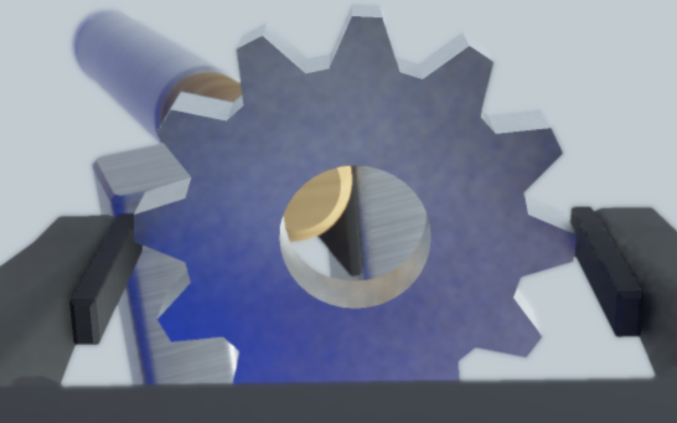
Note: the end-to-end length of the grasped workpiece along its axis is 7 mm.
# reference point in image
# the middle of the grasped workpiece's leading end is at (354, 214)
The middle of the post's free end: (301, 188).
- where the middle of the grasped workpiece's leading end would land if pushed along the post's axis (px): (325, 193)
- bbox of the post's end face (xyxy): [260, 147, 340, 230]
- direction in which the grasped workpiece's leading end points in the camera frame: [0.00, -0.34, 0.94]
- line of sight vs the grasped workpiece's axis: 18.5°
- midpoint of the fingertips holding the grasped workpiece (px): (355, 228)
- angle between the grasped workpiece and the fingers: 0.0°
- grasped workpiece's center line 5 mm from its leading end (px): (355, 230)
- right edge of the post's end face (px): (341, 185)
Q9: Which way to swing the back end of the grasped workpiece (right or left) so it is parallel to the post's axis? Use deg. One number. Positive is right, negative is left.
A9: 20.6
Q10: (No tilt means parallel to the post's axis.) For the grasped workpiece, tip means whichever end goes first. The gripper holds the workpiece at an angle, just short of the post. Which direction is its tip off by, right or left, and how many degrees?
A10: Right, 20.6 degrees
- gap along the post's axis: 9 mm
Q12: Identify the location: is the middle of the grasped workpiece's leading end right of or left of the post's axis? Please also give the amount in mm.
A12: 3 mm right
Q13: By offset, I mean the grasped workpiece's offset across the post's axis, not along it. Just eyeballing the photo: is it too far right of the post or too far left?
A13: It's too far right.
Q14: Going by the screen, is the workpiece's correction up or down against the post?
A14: The correction is up on the screen.
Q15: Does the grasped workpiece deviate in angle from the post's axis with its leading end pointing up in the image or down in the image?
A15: up
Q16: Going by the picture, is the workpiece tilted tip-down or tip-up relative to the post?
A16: tip-up
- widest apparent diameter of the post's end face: 85 px
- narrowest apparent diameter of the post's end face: 78 px
